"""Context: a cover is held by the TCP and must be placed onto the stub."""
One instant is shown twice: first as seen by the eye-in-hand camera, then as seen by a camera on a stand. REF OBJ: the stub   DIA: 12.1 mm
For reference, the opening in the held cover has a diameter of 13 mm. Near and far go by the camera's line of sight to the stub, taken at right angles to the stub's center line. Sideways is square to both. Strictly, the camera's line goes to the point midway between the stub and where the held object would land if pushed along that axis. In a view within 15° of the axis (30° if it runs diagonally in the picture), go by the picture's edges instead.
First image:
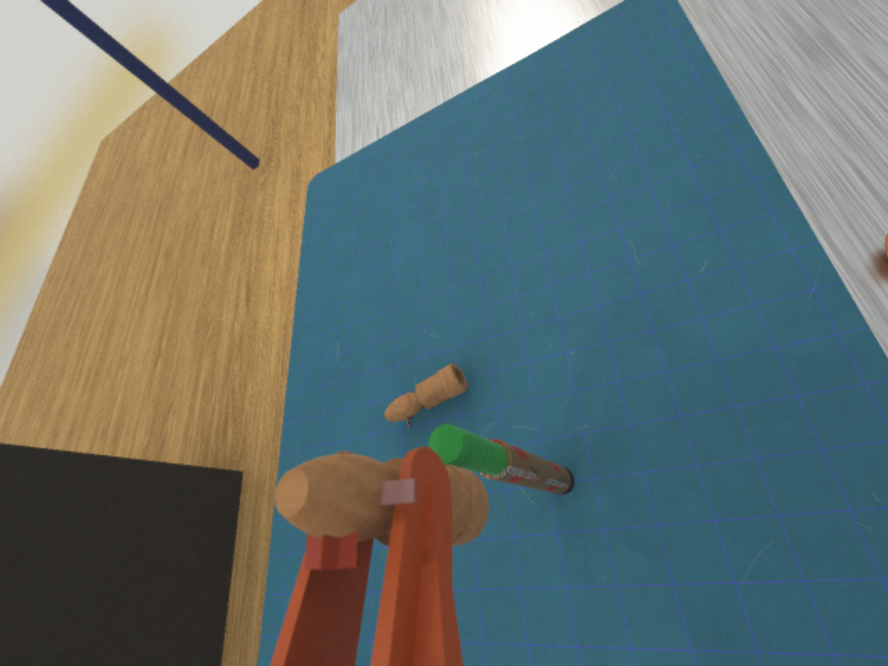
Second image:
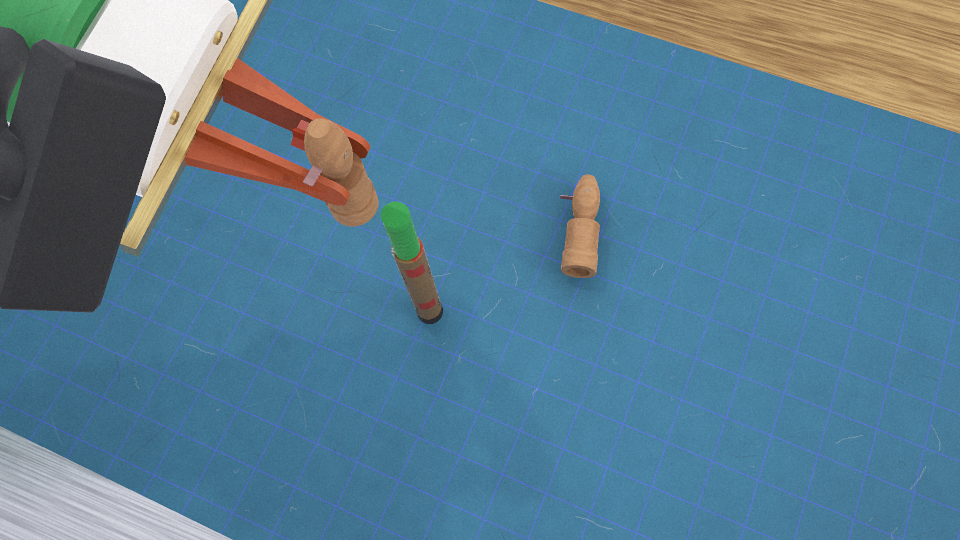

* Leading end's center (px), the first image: (456, 505)
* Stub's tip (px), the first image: (445, 443)
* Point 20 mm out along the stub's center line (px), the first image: (409, 432)
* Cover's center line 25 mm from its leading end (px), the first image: (408, 501)
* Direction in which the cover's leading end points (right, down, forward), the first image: [0.48, 0.36, 0.80]
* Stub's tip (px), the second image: (395, 214)
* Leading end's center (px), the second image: (354, 204)
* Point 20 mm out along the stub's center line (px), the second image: (387, 193)
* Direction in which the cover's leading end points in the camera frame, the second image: [0.04, 0.35, 0.94]
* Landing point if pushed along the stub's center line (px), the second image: (354, 204)
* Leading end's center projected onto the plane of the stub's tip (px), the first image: (456, 505)

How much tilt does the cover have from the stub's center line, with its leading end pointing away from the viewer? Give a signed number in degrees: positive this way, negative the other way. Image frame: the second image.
0

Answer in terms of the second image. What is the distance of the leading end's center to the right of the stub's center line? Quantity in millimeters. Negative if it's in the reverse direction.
-14.1

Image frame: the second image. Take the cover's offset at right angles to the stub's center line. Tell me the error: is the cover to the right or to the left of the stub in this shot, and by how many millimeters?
To the left, 14.1 millimeters

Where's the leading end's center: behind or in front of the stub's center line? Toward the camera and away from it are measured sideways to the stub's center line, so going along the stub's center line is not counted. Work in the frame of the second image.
Behind

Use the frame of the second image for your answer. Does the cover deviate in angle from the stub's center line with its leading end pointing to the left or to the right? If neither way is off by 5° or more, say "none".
none
